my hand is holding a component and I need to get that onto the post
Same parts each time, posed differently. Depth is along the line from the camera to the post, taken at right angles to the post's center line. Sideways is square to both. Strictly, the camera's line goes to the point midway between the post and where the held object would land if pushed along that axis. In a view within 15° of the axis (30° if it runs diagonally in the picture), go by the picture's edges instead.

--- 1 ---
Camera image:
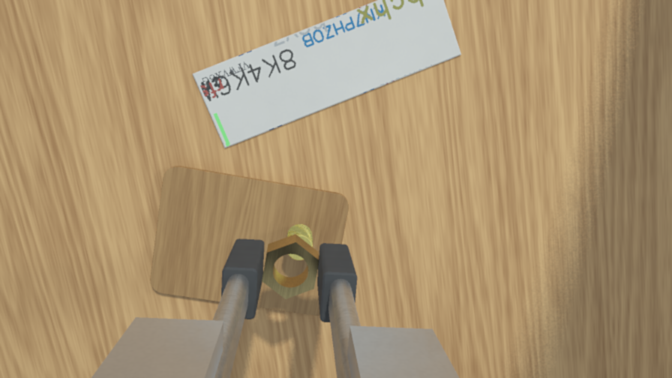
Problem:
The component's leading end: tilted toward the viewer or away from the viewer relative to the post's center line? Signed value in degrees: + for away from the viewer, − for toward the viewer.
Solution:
-1
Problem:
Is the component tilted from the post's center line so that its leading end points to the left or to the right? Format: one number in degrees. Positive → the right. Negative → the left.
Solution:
-1
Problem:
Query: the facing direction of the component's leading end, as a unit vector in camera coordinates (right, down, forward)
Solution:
[-0.08, -0.21, 0.97]

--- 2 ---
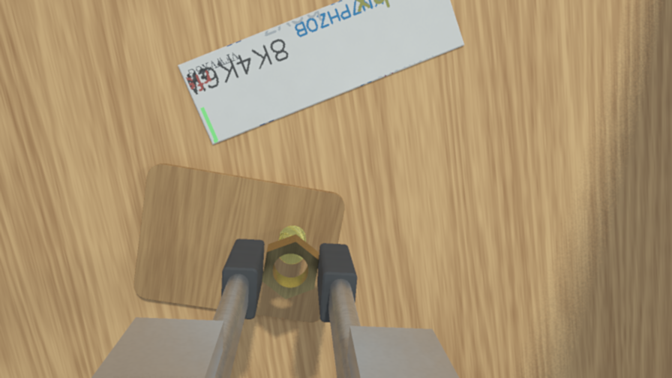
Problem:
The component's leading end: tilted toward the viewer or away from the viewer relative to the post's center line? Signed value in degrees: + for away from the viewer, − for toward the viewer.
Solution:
0
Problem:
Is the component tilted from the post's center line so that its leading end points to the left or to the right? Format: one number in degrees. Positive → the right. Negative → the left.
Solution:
0
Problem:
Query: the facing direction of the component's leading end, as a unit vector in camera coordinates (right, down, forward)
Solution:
[-0.07, -0.19, 0.98]

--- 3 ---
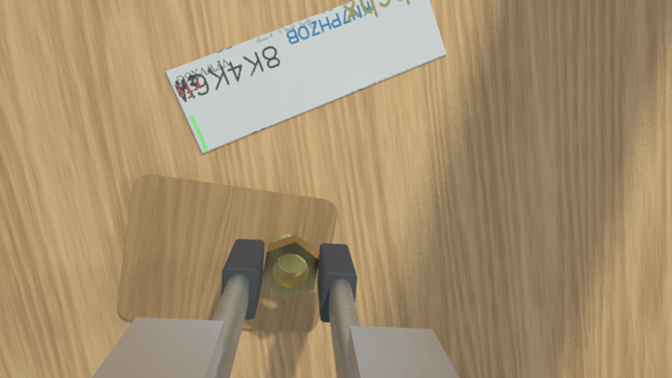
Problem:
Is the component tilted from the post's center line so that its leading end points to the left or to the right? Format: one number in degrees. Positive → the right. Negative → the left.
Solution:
9
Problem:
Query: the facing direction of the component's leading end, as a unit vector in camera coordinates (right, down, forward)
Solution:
[-0.07, -0.19, 0.98]

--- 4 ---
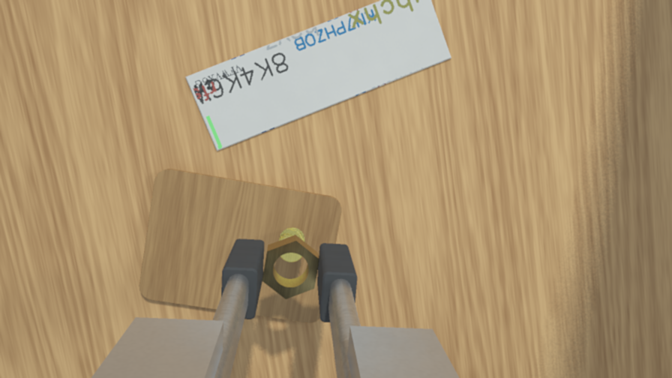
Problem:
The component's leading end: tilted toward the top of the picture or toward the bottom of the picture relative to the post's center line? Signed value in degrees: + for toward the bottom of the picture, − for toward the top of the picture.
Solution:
-1
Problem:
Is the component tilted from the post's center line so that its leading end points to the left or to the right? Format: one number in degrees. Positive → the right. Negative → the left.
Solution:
-2
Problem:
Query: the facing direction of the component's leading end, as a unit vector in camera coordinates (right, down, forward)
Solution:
[-0.10, -0.13, 0.99]

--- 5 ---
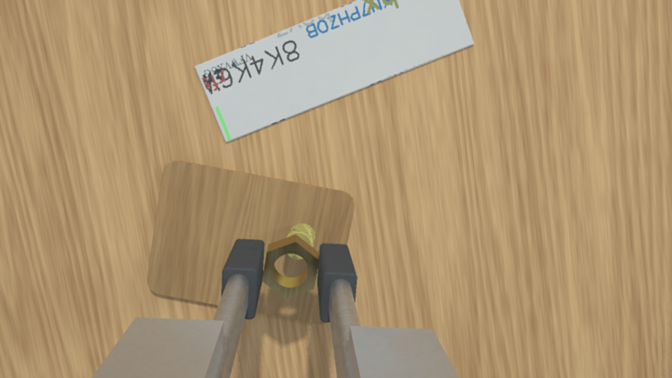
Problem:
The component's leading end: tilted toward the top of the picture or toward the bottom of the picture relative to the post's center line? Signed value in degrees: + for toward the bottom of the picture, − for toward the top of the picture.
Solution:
-4
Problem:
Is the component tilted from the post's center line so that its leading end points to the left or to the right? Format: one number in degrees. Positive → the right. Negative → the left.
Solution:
-5
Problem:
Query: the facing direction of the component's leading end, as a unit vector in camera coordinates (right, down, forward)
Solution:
[-0.07, -0.19, 0.98]

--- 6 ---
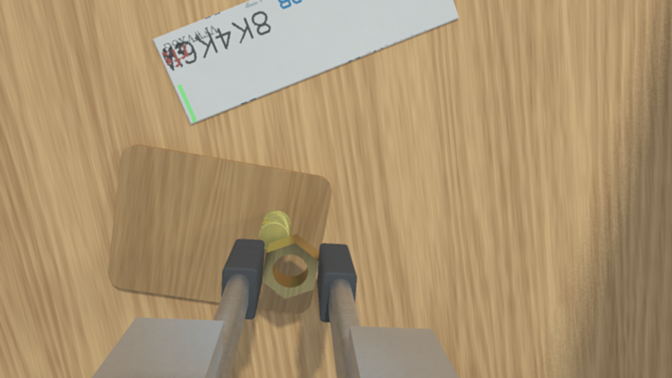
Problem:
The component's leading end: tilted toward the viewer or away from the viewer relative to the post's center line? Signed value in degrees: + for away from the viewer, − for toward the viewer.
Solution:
-3
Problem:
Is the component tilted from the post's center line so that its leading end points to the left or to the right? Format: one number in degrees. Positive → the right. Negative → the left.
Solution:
2
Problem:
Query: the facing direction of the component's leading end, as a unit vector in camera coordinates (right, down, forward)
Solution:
[-0.03, -0.25, 0.97]

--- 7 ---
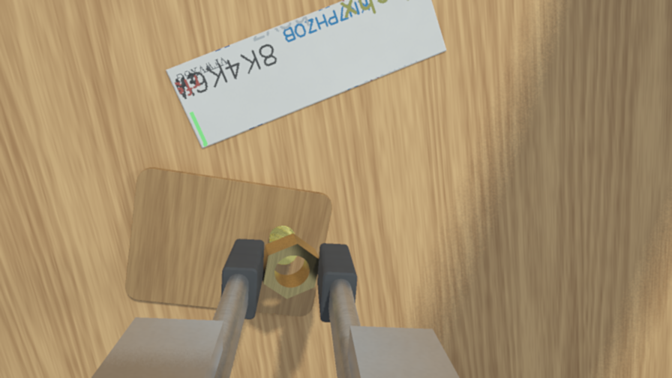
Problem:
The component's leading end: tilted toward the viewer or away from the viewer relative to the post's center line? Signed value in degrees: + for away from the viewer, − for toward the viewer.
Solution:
-4
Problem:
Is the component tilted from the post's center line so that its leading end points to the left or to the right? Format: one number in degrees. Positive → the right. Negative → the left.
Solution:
-5
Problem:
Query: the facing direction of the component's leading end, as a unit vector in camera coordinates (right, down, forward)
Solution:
[-0.24, -0.30, 0.92]

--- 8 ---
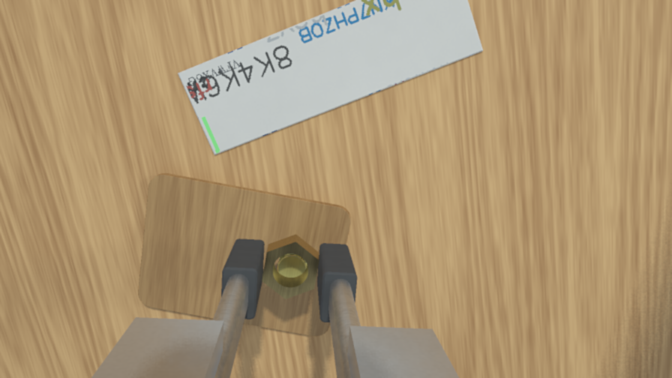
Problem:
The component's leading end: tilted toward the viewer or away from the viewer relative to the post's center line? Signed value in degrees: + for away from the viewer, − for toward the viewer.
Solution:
5
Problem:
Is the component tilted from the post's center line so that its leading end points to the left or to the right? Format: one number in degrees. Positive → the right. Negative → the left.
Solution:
-4
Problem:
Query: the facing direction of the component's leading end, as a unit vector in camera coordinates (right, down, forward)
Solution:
[-0.07, -0.19, 0.98]
